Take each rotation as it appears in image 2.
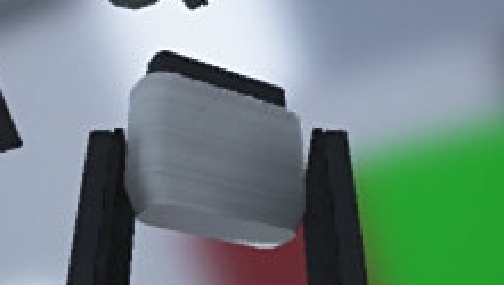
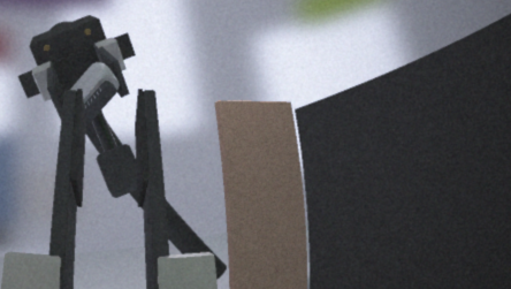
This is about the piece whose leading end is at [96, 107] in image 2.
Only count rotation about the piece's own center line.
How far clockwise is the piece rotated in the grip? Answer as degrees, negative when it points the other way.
-30.2
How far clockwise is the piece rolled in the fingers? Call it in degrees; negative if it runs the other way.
-30.2
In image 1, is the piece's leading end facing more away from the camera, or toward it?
away
